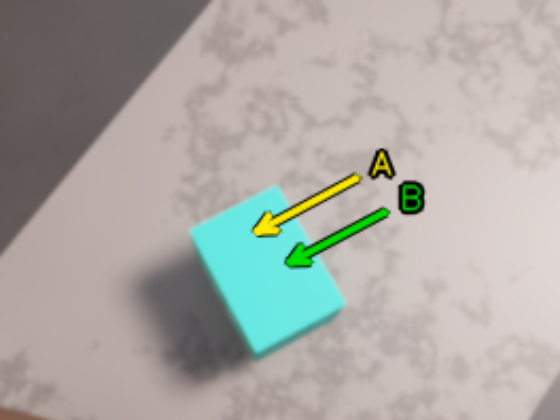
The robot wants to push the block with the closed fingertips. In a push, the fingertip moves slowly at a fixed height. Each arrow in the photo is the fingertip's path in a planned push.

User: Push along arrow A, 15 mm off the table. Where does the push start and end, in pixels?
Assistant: From (356, 178) to (257, 231)

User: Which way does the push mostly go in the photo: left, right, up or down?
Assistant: left

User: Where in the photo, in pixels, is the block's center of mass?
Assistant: (265, 278)

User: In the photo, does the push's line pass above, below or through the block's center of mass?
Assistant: Above it

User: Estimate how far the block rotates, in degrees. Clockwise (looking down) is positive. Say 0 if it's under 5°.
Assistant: -33
